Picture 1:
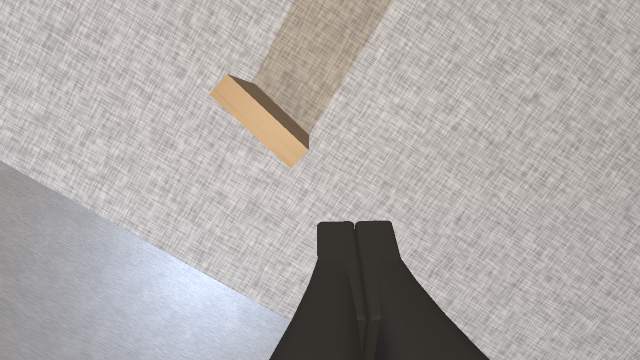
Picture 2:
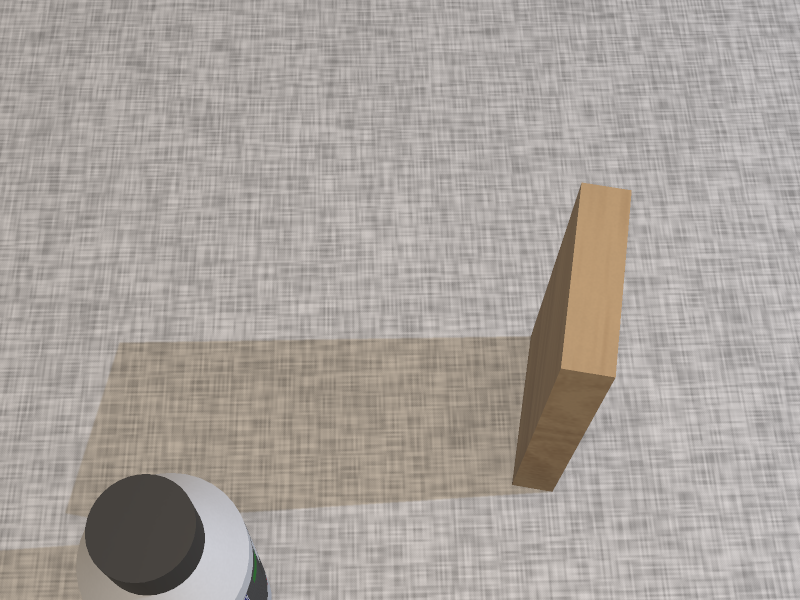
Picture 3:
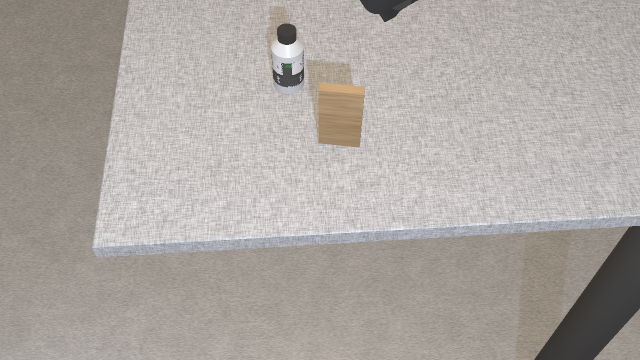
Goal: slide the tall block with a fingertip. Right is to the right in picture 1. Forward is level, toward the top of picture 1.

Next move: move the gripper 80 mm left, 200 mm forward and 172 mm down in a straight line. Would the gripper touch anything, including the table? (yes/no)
no
